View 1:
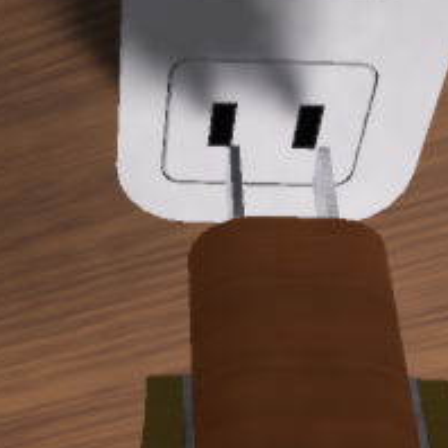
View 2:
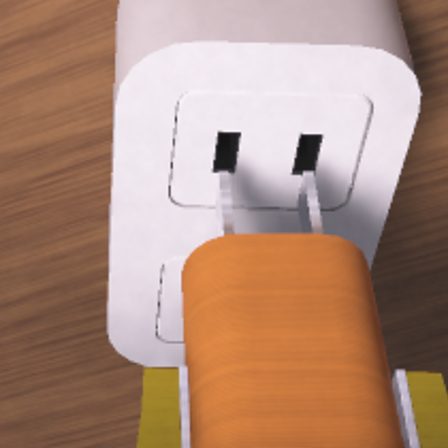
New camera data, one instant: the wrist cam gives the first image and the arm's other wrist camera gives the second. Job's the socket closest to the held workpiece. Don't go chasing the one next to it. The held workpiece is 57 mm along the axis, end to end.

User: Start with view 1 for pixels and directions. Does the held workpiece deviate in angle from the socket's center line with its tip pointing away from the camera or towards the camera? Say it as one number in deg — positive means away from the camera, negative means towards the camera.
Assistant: -1

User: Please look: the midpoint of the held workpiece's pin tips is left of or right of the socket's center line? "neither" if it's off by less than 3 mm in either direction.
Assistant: neither

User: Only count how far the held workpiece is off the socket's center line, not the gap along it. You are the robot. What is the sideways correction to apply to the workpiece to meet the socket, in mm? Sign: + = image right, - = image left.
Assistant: -1 mm

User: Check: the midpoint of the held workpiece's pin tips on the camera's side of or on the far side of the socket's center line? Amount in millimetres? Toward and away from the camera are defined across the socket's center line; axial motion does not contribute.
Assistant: 0 mm

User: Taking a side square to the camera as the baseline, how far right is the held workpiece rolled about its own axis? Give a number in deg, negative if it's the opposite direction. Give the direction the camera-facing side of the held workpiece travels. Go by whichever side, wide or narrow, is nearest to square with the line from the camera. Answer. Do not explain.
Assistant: 11
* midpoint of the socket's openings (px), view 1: (265, 126)
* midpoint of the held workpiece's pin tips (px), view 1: (276, 160)
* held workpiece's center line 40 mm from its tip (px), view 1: (298, 386)
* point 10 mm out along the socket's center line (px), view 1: (269, 172)
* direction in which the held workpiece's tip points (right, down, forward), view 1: [0.03, -0.80, 0.59]
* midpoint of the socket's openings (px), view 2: (266, 154)
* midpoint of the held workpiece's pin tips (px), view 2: (263, 186)
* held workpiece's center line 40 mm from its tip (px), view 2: (287, 391)
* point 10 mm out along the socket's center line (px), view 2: (271, 197)
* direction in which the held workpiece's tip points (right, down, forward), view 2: [0.02, -0.77, 0.64]
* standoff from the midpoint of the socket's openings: 7 mm
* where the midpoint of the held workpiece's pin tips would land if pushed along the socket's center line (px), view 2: (259, 153)
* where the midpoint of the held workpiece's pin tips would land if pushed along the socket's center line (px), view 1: (272, 126)

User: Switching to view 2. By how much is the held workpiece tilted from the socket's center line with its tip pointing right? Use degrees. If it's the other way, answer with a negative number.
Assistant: 0

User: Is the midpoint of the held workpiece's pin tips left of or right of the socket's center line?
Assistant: left

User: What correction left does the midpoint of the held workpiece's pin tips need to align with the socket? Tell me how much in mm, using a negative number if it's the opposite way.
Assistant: -1
